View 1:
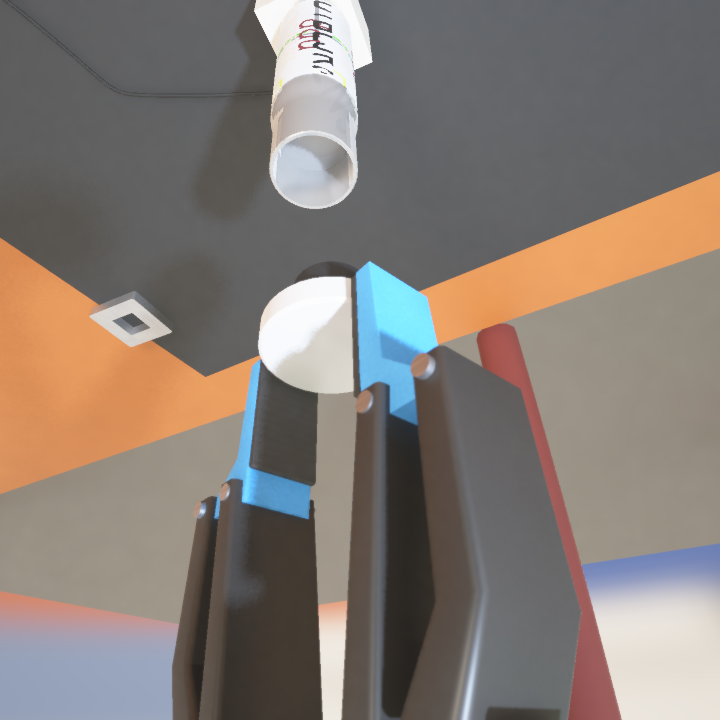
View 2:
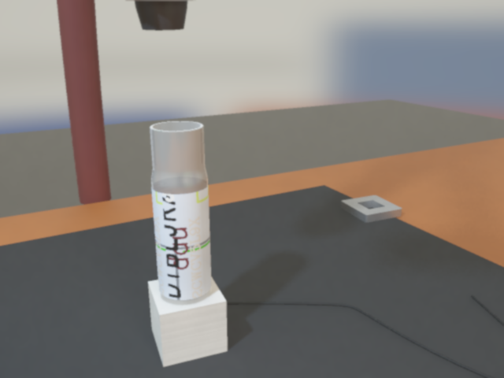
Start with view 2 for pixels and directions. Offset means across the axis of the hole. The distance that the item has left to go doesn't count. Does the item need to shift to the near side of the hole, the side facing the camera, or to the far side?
near
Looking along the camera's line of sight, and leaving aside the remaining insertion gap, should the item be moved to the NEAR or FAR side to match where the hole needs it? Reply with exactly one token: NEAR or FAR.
NEAR
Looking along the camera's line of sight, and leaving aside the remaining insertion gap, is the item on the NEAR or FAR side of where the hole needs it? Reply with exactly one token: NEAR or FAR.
FAR
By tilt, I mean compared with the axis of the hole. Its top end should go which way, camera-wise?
Away from the camera.
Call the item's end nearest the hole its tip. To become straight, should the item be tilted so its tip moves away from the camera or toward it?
It should be tilted so its tip moves toward the camera.
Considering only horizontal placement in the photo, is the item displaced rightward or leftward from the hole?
It's displaced leftward.
